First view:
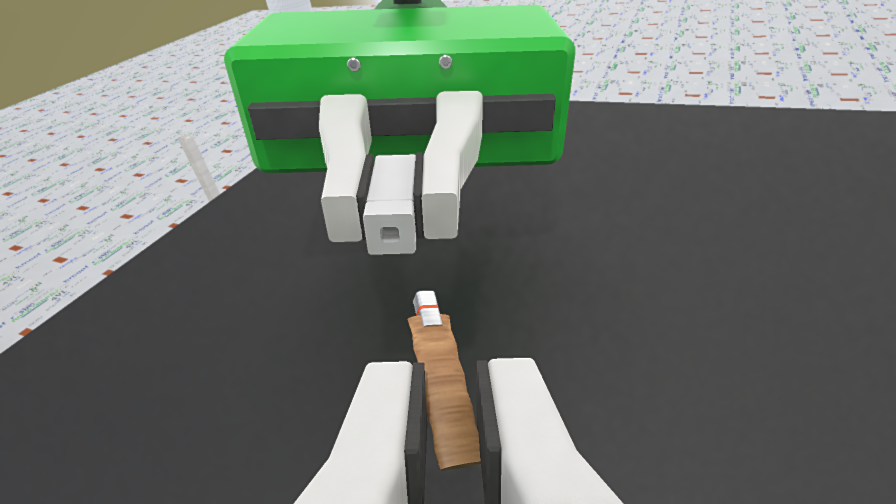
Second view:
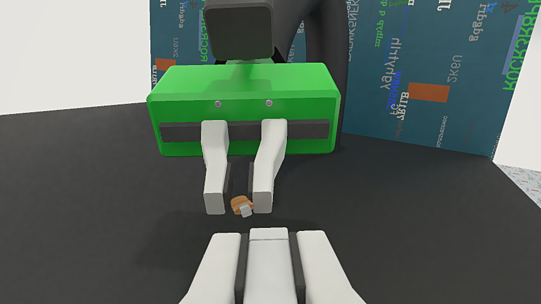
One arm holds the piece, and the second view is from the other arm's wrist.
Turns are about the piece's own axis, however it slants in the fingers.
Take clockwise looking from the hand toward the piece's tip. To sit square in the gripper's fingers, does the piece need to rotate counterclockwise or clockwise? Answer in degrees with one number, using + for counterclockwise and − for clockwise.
17
